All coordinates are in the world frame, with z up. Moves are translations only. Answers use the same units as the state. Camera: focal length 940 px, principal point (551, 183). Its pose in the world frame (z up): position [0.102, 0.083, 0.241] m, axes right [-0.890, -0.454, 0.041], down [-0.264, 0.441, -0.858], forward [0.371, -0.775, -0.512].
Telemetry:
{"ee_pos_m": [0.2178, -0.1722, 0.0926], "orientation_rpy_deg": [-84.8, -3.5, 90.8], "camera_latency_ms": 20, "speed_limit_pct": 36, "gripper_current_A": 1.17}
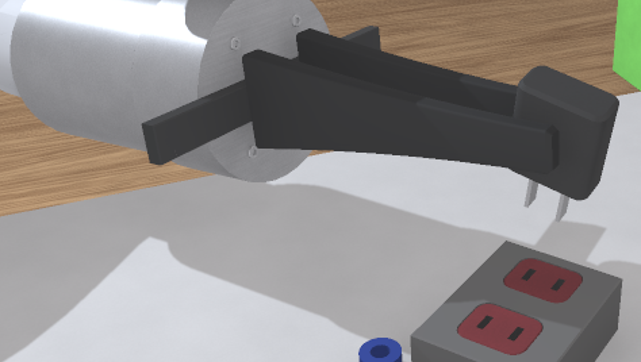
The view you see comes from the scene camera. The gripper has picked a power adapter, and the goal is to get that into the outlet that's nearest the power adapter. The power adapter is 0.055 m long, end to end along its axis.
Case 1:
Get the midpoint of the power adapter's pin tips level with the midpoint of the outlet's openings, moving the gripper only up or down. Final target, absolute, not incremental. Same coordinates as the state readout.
[0.2178, -0.1722, 0.0609]
